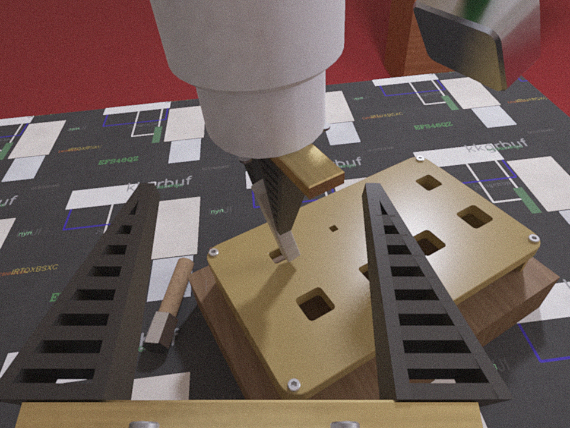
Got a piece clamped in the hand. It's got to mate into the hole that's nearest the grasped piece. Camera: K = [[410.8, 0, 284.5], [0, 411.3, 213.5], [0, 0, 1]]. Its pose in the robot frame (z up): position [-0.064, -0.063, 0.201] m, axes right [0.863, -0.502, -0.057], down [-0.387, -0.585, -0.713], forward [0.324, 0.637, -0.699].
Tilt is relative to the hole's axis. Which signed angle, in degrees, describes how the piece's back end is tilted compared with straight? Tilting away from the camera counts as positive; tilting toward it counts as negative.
-6°
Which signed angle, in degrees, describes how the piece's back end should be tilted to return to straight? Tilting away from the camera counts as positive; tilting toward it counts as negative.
+6°
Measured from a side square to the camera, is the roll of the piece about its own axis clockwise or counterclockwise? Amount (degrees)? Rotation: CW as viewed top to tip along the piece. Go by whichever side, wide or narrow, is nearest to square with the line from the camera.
Counterclockwise, 12°
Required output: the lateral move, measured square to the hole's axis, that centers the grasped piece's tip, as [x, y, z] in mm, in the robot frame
[-4.3, 7.7, 0.0]
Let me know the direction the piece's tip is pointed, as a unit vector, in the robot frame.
[0.22, 0.01, -0.98]
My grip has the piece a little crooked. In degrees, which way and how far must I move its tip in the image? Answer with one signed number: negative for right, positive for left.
11°
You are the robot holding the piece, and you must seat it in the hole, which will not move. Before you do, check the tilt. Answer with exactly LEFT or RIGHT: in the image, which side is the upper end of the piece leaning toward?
LEFT
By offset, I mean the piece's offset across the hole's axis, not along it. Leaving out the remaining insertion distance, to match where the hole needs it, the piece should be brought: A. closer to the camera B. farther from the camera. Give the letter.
B
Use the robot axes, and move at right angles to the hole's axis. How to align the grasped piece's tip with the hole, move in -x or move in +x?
-x
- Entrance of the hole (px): (278,255)
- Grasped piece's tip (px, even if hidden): (291,254)
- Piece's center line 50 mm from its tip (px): (266,198)
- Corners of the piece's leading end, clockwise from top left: (282,253), (293,246), (299,255), (289,262)
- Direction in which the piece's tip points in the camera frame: [0.24, 0.61, 0.76]
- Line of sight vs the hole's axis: 40°
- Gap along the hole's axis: 6 mm
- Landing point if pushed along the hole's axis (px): (291,260)
